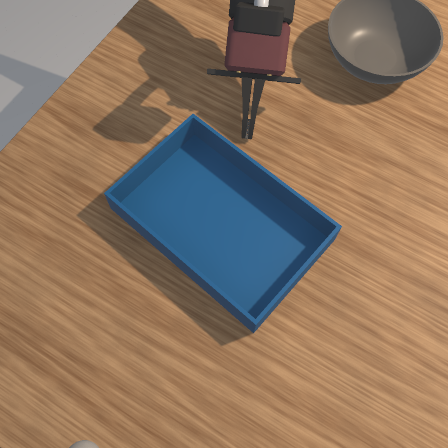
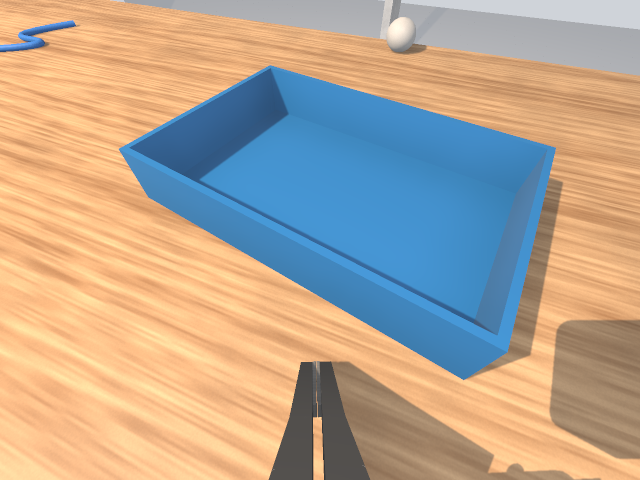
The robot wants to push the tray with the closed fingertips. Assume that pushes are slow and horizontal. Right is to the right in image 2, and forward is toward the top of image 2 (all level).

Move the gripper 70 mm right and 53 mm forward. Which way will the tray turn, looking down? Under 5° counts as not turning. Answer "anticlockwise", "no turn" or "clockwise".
anticlockwise
